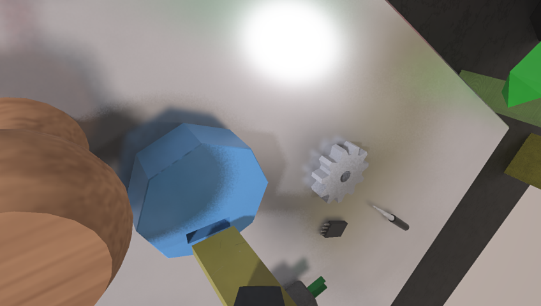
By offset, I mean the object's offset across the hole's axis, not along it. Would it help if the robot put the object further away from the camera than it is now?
Yes
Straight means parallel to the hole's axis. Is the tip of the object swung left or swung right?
It's swung left.
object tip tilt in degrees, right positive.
-2.0
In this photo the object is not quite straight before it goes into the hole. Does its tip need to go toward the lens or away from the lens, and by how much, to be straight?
Away from the lens, 3.1°
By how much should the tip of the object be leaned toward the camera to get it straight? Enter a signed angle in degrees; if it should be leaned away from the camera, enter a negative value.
-3.1°
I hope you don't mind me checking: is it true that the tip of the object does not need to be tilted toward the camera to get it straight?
Yes
